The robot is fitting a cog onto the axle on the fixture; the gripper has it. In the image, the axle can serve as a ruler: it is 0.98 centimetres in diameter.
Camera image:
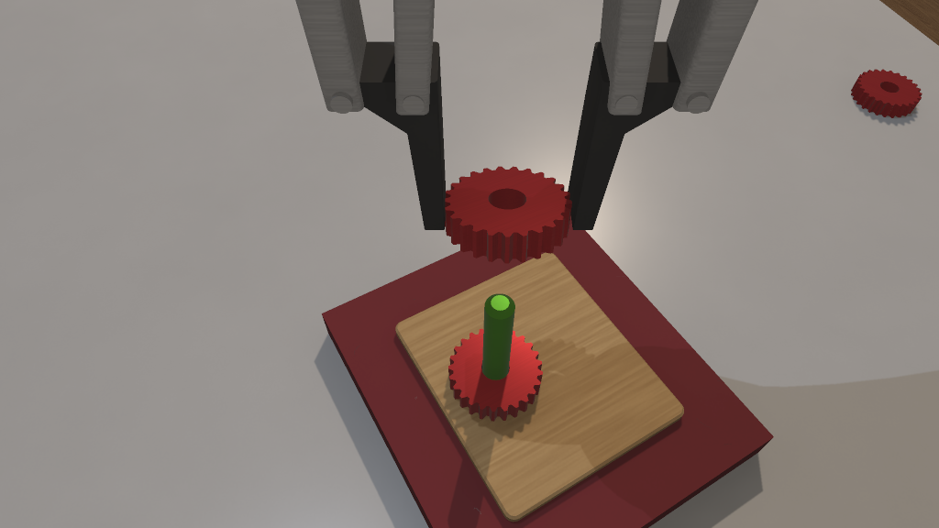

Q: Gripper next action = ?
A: Swing the cog's upper end 14° to the near side, pivoting on its leading end. Move the cog 5.9 mm to the near side. Then slide it straight on.
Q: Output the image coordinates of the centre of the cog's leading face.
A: (506, 224)
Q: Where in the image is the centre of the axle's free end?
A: (500, 302)
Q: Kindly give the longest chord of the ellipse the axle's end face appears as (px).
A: 18 px
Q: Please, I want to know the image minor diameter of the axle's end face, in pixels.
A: 15 px
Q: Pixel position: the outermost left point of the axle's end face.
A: (490, 302)
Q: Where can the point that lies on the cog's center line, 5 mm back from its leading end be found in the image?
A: (507, 209)
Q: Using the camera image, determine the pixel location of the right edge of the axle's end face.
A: (509, 303)
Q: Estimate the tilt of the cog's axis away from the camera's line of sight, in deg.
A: 55°
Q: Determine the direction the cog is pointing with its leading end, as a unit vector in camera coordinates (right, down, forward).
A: [0.01, 0.78, 0.63]
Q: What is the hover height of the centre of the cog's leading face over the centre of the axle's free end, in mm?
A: 30.9 mm
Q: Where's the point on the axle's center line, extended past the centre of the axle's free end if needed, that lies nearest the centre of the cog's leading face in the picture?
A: (504, 240)
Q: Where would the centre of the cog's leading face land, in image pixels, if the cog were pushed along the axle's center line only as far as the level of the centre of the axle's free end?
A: (502, 287)
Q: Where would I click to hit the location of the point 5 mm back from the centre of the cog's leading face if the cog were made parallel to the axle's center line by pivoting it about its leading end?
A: (507, 212)
